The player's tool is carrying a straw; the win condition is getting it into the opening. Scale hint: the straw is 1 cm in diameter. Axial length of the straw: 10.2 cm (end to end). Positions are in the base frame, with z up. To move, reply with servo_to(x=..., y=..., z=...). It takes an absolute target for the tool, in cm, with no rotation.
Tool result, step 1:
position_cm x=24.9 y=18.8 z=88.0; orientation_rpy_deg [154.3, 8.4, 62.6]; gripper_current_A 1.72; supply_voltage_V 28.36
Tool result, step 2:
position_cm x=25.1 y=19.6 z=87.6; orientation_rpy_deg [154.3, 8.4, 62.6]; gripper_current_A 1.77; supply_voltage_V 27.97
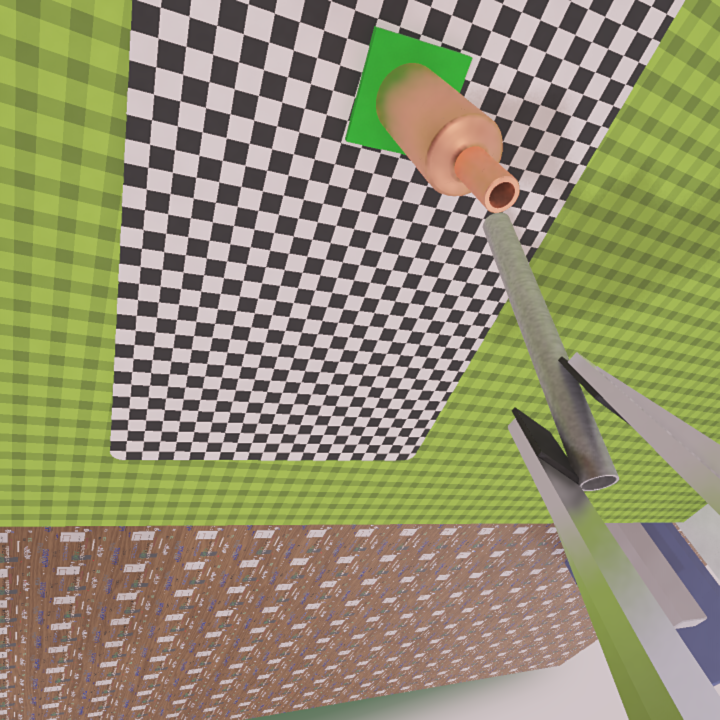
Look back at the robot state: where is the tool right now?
x=25.1 y=19.6 z=87.6
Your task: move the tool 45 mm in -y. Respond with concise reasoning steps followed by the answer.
Now at x=25.1 y=19.6 z=87.6
Move by x=0.0 y=-4.5 z=0.0
x: 25.1 + 0.0 = 25.1
y: 19.6 - 4.5 = 15.1
z: 87.6 + 0.0 = 87.6
Answer: servo_to(x=25.1, y=15.1, z=87.6)
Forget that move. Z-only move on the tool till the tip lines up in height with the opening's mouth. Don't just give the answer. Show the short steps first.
Now at x=25.1 y=19.6 z=87.6
Move by x=0.0 y=0.0 z=-2.1
x: 25.1 + 0.0 = 25.1
y: 19.6 + 0.0 = 19.6
z: 87.6 - 2.1 = 85.5
Answer: servo_to(x=25.1, y=19.6, z=85.5)
